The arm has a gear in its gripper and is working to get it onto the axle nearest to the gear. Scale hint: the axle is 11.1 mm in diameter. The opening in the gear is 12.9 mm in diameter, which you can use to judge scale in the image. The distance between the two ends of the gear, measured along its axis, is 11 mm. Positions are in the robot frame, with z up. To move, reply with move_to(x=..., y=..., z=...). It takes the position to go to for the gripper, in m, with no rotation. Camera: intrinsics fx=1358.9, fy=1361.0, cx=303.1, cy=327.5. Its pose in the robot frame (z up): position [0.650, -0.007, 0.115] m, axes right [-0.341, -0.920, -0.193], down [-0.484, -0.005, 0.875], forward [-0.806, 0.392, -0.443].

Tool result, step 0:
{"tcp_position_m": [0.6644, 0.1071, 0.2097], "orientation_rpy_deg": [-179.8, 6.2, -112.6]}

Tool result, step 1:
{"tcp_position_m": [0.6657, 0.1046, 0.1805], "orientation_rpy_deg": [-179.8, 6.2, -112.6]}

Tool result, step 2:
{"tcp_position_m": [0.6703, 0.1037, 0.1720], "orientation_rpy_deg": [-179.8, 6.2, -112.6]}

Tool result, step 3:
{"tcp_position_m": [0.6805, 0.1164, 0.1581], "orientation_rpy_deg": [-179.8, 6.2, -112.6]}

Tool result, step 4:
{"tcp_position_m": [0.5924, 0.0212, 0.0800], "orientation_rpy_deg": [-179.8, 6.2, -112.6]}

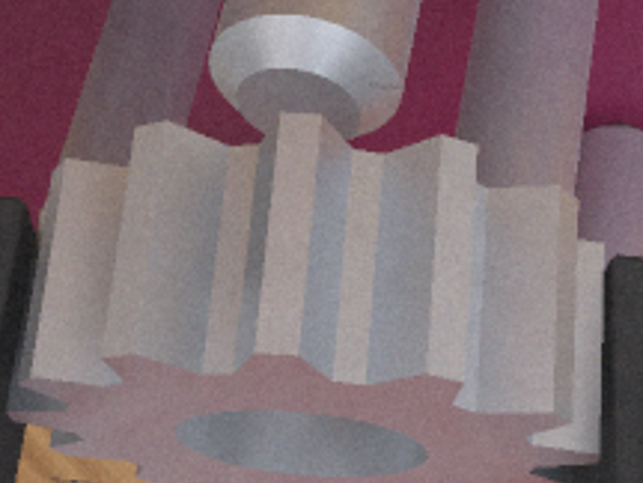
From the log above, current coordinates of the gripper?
[0.5924, 0.0212, 0.0800]
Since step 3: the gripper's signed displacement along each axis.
[-0.0881, -0.0952, -0.0781]
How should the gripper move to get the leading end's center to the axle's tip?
move_to(x=0.5941, y=0.0236, z=0.0719)
